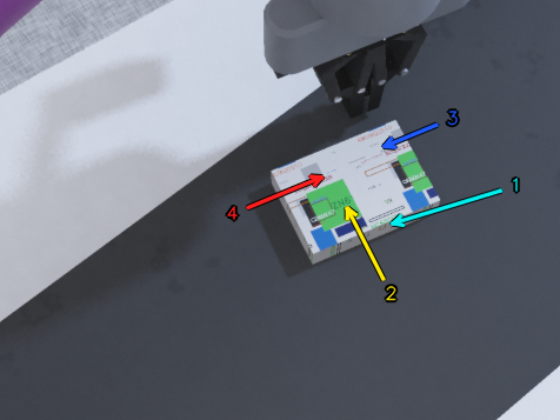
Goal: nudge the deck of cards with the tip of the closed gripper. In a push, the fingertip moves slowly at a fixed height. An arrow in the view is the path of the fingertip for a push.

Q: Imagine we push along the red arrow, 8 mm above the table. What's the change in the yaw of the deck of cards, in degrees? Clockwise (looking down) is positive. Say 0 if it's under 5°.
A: 11
